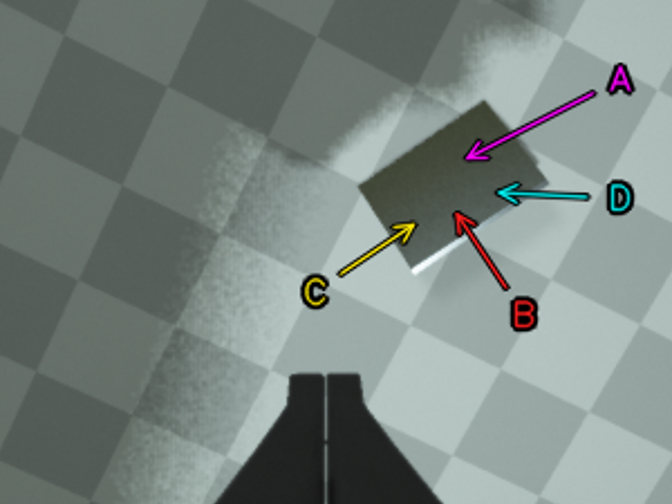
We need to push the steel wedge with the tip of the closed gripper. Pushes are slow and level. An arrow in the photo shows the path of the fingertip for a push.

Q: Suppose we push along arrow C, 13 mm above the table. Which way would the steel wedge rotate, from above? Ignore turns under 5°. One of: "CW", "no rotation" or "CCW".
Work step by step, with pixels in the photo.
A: The push goes from [340, 273] to [413, 224].
In the photo, it goes mostly right.
The center of mass is at [455, 194].
The push's line passes through the center of mass.
Pushing right, through the center of mass, slides it with almost no turn.
Answer: no rotation
